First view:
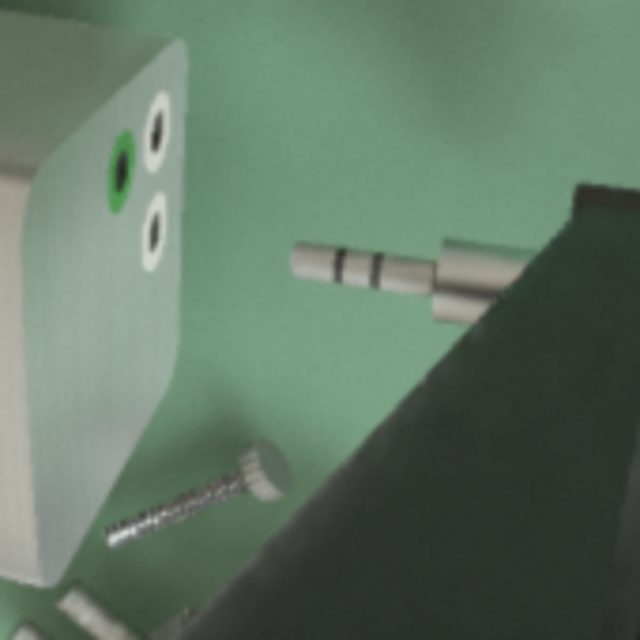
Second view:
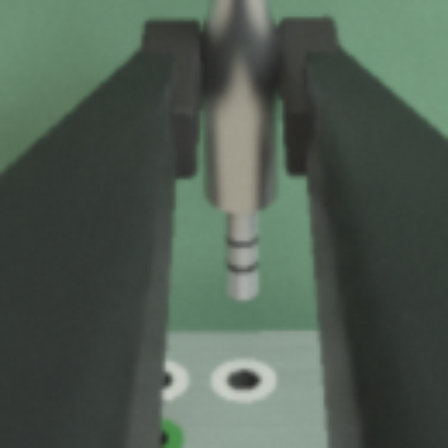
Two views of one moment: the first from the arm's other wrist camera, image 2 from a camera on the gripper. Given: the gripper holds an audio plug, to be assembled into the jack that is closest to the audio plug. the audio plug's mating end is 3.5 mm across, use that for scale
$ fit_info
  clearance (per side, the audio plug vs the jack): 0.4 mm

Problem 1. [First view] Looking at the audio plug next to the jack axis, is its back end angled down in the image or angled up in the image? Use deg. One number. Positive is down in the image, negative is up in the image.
0

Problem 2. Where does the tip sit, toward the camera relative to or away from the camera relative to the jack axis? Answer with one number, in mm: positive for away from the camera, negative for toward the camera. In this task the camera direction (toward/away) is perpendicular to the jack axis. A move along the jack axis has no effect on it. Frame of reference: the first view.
-0.5
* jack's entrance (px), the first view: [154, 231]
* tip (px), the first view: [292, 257]
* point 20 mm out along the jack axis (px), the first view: [356, 265]
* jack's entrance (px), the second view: [243, 380]
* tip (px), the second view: [242, 294]
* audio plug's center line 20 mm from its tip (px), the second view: [241, 146]
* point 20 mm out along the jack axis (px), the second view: [242, 249]
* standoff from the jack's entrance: 13.9 mm
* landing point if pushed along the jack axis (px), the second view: [243, 383]
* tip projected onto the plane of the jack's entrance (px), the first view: [152, 233]

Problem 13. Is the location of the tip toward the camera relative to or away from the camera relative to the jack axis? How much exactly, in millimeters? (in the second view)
toward, 0.5 mm
